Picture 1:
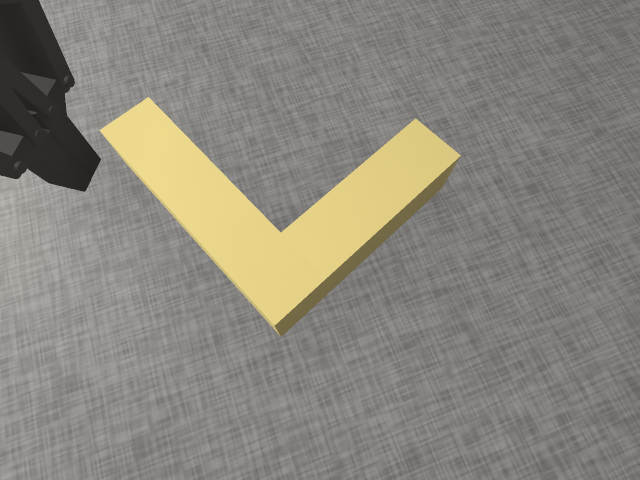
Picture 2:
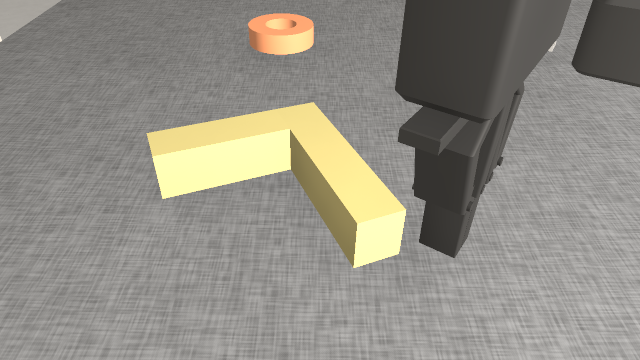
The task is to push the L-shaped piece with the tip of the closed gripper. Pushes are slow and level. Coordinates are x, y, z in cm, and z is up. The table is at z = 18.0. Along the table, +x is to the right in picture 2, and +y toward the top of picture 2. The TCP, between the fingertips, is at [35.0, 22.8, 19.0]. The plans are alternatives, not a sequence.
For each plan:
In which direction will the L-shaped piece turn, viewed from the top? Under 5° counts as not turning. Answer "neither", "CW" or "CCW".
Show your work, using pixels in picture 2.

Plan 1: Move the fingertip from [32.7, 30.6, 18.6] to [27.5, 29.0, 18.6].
Center of mass: [284, 164]
Path: [382, 160] to [303, 172]
Looking along the push, its line passes 0.1 cm right of the center of mass.
That leaves almost no lever to turn it.
Answer: neither

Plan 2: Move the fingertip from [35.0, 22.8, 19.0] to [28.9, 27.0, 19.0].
Center of mass: [284, 164]
Path: [443, 239] to [325, 188]
Looking along the push, its line passes 0.1 cm right of the center of mass.
The fingertip meets that side 57° from head-on, so it slides along it, and the force ends up left of the center of mass.
That turns it clockwise.
Answer: CW
